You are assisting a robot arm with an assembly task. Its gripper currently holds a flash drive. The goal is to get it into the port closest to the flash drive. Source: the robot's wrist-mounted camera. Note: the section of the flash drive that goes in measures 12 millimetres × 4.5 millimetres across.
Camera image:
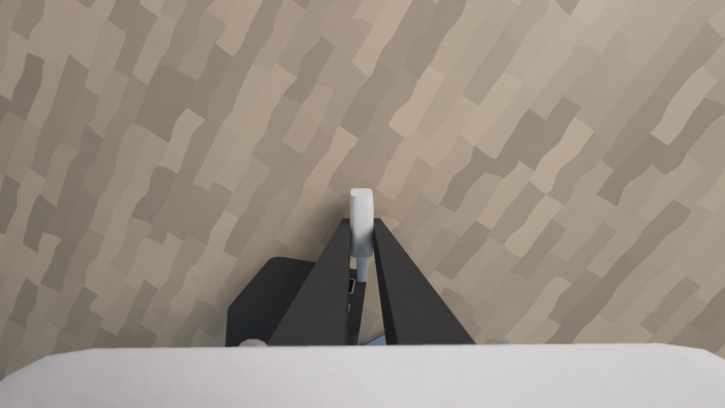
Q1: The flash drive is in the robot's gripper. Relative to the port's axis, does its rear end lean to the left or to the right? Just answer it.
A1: Left
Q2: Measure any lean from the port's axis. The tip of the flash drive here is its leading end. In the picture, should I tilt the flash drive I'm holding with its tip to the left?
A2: Yes
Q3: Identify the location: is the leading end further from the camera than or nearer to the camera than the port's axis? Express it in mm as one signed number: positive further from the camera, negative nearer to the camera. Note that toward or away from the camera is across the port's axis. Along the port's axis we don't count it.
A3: +4.1
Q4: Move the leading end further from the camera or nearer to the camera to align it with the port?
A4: Nearer
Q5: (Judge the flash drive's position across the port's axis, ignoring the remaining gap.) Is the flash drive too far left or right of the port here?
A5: right
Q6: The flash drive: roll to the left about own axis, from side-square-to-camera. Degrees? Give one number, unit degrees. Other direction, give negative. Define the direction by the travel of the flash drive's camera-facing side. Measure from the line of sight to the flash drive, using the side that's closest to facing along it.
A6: -1.1
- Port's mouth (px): (347, 285)
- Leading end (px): (361, 276)
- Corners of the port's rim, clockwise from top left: (343, 277), (354, 279), (351, 292), (339, 290)
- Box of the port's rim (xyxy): [339, 277, 354, 292]
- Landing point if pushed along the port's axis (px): (360, 283)
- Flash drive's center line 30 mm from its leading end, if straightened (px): (372, 211)
